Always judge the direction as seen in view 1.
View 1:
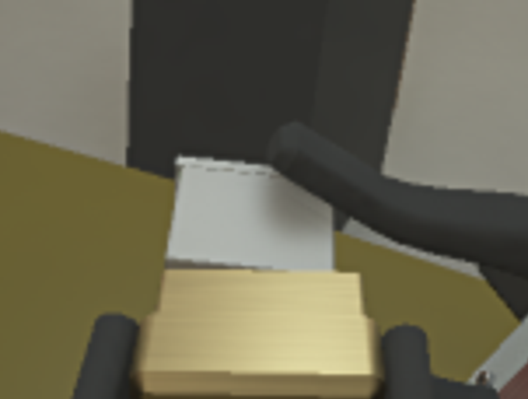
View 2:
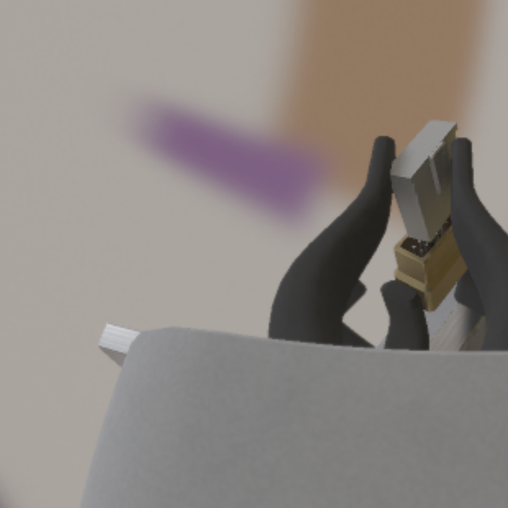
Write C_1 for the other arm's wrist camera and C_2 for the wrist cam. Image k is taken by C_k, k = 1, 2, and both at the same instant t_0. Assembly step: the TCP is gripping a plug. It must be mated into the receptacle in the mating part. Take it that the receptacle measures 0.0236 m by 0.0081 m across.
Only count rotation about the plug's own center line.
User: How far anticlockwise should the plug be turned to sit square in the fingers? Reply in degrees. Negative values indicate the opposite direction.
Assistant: -27
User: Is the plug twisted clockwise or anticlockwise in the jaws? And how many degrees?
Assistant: anticlockwise, 27°
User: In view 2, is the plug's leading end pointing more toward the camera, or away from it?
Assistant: away
